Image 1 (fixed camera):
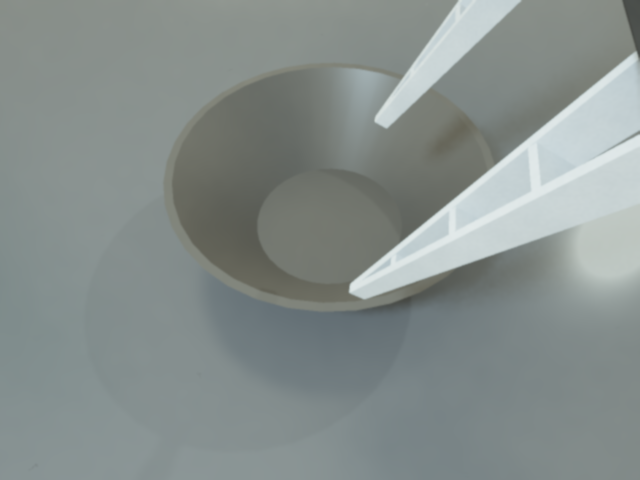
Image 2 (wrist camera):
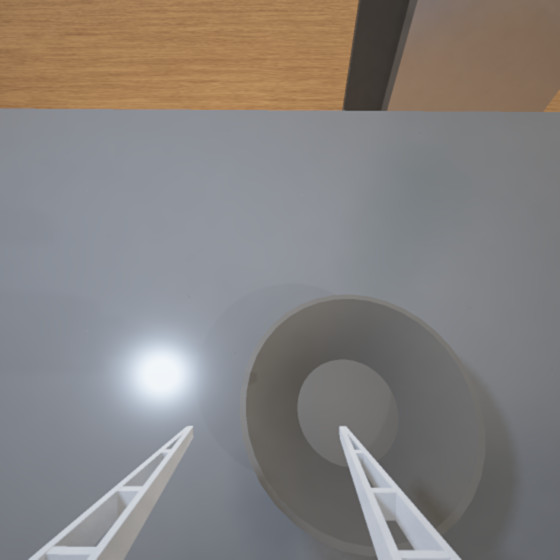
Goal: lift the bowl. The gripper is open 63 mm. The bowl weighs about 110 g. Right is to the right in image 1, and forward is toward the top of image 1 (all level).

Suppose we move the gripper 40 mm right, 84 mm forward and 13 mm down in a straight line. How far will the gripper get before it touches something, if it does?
All the way
